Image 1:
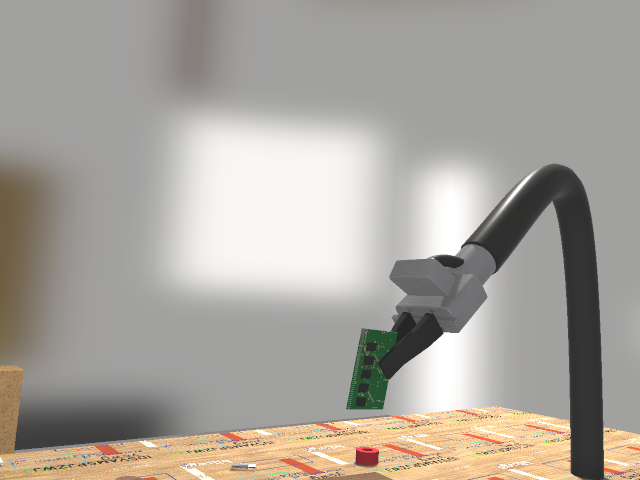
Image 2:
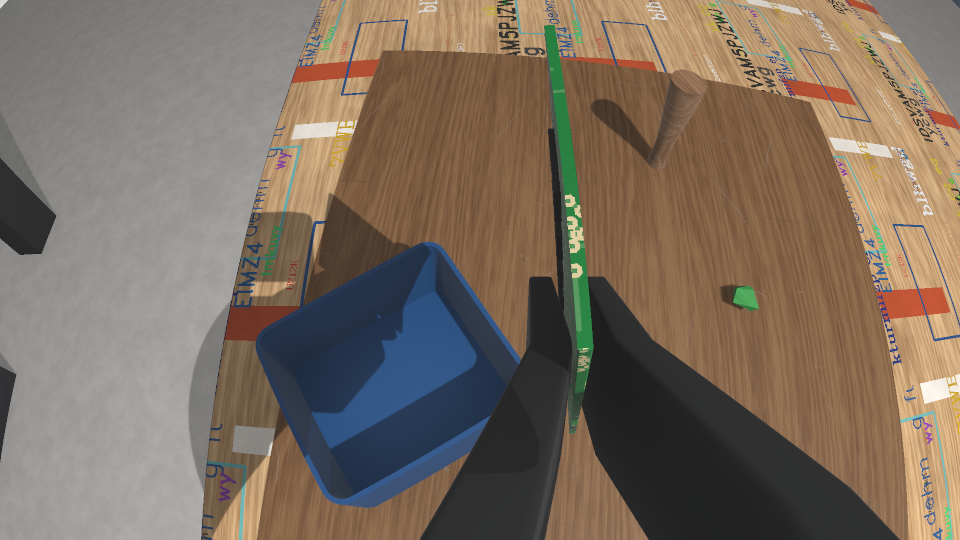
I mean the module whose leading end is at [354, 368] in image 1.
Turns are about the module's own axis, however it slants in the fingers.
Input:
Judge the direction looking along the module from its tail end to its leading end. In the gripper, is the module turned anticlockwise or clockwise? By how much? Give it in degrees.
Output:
9° anticlockwise
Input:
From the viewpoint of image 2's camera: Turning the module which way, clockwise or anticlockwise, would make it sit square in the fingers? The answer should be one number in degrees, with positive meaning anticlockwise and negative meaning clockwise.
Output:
-9
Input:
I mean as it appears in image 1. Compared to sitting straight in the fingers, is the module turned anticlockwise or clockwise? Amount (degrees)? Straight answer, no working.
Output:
9° clockwise
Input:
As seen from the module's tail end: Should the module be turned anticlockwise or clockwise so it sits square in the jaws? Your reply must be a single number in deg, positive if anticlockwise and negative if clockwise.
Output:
-9
